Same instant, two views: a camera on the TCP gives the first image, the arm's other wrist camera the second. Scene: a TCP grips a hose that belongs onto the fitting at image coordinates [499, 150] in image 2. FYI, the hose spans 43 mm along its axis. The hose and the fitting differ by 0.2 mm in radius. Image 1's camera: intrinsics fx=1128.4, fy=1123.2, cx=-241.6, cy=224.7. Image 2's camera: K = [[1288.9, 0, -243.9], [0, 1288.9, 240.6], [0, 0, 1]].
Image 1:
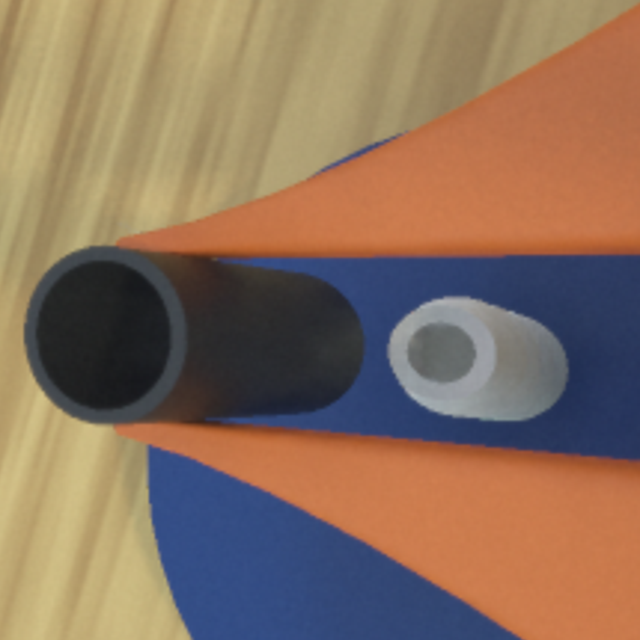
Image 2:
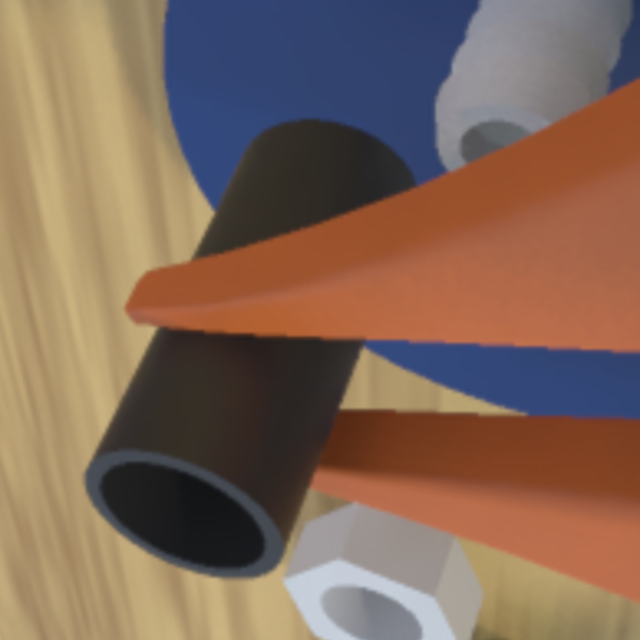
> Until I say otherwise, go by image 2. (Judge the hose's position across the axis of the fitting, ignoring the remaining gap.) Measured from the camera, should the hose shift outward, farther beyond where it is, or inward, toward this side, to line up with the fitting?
Inward
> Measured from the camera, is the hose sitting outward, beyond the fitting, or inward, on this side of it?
Outward
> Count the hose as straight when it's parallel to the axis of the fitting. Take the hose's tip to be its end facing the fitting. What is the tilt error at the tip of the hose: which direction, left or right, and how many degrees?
Left, 2°
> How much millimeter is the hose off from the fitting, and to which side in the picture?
13.0 mm to the left
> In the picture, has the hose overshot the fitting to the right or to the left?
It has overshot to the left.
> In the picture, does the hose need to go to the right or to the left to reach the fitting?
It needs to go to the right.
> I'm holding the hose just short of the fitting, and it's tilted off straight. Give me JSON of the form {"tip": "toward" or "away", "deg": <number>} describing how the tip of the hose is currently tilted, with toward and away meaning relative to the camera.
{"tip": "toward", "deg": 3}
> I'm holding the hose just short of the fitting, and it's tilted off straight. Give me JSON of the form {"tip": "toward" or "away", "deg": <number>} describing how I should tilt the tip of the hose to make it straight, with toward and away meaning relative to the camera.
{"tip": "away", "deg": 3}
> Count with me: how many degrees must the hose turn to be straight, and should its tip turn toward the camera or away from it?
3 degrees, away from the camera.
